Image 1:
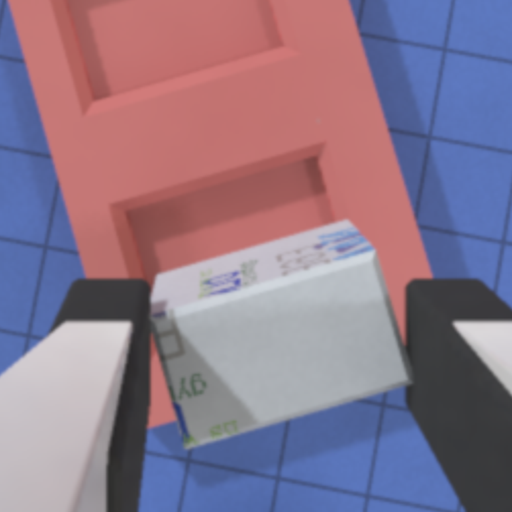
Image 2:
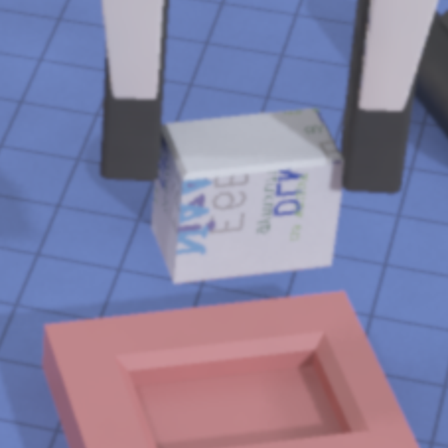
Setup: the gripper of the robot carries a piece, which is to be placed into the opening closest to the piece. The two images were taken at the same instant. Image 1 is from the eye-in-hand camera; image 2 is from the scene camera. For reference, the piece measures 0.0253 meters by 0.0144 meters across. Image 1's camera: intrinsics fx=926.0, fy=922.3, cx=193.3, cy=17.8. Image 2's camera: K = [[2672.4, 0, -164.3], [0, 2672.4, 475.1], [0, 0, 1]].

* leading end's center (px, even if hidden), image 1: (268, 300)
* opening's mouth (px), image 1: (239, 250)
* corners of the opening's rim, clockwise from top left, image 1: (123, 213), (318, 156), (357, 287), (160, 344)
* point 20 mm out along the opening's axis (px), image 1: (244, 278)
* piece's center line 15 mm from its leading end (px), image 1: (276, 334)
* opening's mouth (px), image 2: (240, 392)
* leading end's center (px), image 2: (239, 249)
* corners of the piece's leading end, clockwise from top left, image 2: (156, 233), (301, 217), (324, 266), (177, 283)
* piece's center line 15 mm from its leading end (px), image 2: (248, 173)
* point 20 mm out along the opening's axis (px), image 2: (251, 298)
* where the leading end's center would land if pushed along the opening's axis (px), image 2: (224, 388)
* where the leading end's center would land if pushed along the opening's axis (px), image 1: (256, 255)

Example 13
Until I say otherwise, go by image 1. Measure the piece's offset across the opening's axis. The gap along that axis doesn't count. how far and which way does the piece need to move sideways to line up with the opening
3 mm left

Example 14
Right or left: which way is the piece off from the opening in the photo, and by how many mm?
Right, 3 mm

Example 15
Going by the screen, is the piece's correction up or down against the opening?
The correction is up on the screen.

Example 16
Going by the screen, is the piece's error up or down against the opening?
The error is down on the screen.

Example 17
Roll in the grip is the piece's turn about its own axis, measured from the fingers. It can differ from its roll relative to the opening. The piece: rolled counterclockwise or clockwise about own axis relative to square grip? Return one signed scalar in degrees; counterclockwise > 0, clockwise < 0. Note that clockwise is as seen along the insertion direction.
+16
